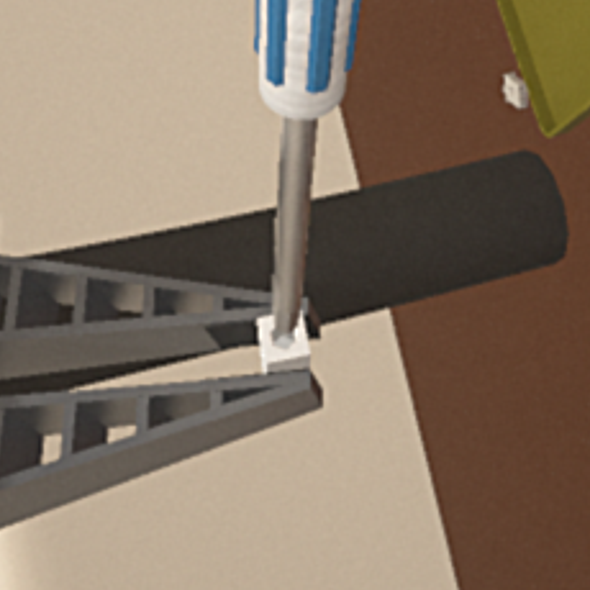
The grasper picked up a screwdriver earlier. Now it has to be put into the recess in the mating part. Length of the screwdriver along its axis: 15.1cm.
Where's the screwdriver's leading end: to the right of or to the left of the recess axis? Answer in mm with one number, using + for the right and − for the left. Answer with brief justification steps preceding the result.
Tip at (285, 322), recess at (283, 336)
Gap along the axis ≈ 11.2 mm
Pushed straight in, it lands at (286, 344)
Its miss has a component of 2.3 px to the right
Scale that way ≈ 4.71 px/mm
Offset = 2.3 / 4.71 = 0.5 mm
Final answer: 0.5
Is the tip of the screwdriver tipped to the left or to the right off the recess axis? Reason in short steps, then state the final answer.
Tip at (285, 322)
50 mm back along its center line: (294, 194)
If it were straight, that would be at (280, 198)
The difference has a component of 13.9 px to the right
At about 5.98 px/mm, that's 13.9 / 5.98 = 2.3 mm
Its back end leans asin(2.3 / 50) = 3° that way, so its tip points to the left
Final answer: Left
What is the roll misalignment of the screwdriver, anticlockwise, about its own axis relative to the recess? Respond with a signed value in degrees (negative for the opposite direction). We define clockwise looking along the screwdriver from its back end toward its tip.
-1
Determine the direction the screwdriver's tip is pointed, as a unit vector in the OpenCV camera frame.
[-0.05, 0.61, 0.79]
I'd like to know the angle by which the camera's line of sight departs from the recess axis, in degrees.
23°
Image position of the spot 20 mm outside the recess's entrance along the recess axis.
(282, 295)
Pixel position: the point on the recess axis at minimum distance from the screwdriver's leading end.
(282, 313)
